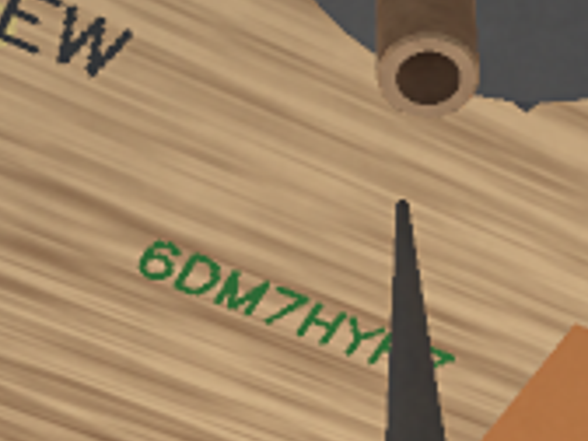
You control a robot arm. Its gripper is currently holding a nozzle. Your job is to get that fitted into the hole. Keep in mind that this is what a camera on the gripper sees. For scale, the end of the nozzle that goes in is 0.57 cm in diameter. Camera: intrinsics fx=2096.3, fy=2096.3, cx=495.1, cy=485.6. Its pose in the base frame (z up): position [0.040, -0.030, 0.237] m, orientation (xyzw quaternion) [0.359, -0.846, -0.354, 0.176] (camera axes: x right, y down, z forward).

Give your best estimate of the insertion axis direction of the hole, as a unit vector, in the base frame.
[0.00, 0.00, -1.00]

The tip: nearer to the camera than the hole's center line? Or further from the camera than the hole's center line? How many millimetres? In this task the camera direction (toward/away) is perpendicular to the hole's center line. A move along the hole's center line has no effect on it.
0.0 mm

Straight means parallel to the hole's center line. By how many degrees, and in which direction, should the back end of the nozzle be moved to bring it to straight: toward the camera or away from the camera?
2°, away from the camera

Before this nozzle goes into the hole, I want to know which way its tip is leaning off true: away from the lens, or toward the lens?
Away from the lens

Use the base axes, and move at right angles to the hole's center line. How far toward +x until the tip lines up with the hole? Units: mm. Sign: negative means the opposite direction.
-1.9

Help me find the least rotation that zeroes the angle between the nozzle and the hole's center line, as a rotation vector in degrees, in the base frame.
[-2, 0, 0]

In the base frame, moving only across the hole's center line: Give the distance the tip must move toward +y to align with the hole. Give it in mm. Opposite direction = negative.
-1.9

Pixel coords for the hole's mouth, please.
[428, 78]

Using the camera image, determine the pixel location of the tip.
[402, 204]

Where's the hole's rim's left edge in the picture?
[395, 79]

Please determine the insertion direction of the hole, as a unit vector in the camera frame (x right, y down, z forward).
[-0.04, -0.72, 0.69]

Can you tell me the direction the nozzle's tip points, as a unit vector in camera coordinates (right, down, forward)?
[-0.06, -0.70, 0.71]

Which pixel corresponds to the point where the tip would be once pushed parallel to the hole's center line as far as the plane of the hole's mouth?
[400, 79]

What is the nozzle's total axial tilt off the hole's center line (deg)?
2
